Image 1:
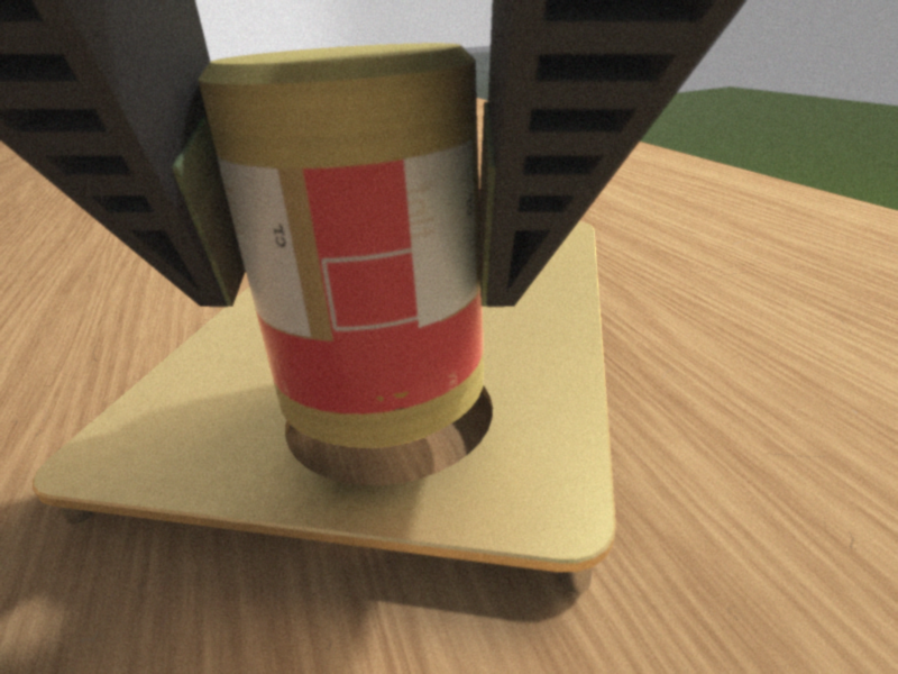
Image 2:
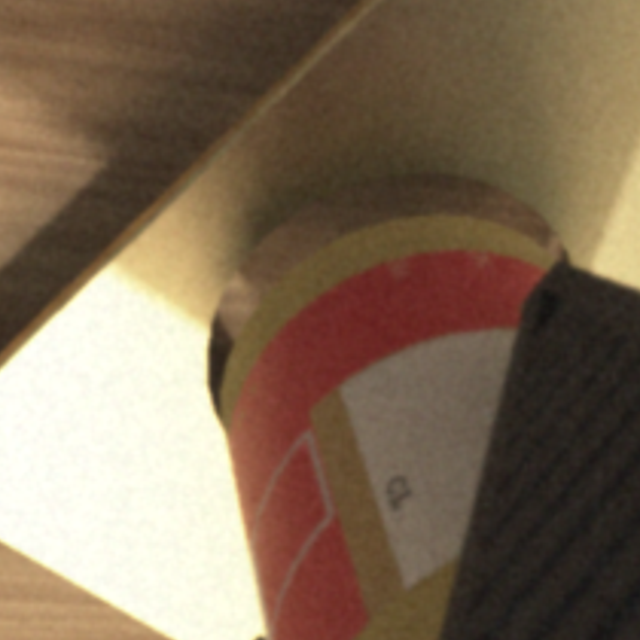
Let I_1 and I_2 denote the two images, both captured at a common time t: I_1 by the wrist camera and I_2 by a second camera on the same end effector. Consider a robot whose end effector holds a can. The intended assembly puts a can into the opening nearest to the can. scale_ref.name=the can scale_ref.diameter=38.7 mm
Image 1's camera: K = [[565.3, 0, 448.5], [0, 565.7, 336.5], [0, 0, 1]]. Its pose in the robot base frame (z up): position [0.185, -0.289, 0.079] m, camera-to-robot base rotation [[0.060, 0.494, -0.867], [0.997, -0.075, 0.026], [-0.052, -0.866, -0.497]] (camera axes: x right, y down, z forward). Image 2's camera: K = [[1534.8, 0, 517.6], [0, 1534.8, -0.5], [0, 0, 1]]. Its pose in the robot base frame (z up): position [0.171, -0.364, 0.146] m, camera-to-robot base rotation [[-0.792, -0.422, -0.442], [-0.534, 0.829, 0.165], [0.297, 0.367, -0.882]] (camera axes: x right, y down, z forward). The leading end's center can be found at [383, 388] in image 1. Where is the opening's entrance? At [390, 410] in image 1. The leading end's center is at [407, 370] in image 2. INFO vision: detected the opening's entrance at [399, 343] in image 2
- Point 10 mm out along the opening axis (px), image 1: [384, 368]
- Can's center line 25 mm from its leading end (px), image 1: [367, 267]
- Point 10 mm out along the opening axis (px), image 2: [421, 399]
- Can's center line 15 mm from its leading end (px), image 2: [444, 463]
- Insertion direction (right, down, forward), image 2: [-0.30, -0.37, 0.88]
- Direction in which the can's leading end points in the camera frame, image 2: [-0.30, -0.37, 0.88]
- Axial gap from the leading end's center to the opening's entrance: 6 mm
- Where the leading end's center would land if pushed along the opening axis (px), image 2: [393, 336]
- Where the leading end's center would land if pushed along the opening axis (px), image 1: [387, 414]
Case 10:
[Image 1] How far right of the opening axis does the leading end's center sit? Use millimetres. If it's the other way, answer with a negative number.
-1
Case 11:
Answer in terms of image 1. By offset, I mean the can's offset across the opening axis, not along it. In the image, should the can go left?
No
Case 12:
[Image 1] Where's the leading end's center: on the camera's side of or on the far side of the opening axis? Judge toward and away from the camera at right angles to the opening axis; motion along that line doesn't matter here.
Camera's side
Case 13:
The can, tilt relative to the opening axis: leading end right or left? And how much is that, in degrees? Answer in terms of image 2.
0 degrees
